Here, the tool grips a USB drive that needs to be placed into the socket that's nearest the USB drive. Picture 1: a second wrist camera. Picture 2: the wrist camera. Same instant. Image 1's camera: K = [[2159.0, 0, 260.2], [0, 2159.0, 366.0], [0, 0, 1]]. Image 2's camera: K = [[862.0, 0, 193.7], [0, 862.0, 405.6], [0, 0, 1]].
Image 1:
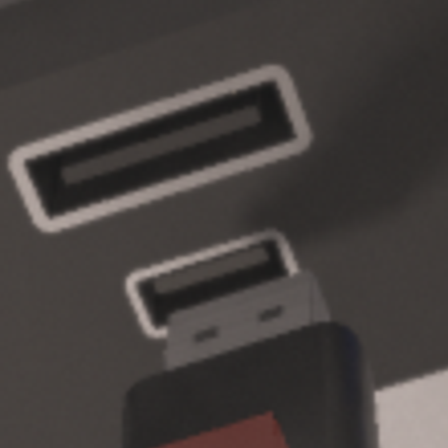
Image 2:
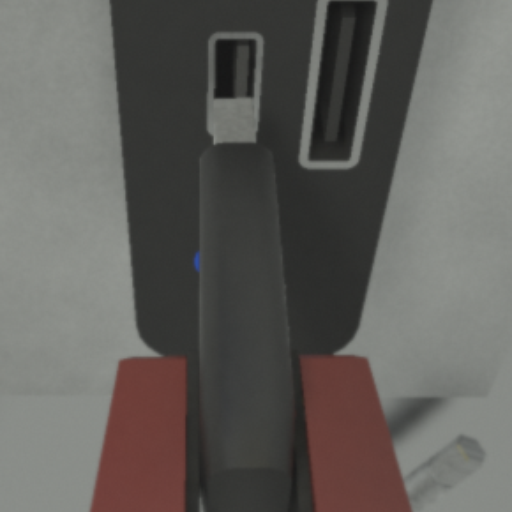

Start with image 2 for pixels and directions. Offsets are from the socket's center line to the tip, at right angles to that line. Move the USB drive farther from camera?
No
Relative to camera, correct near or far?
Near
